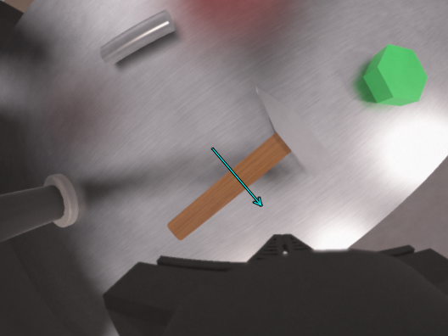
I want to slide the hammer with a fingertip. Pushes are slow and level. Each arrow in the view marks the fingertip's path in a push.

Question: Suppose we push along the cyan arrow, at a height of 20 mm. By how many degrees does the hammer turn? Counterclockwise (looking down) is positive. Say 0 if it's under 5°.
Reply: 37
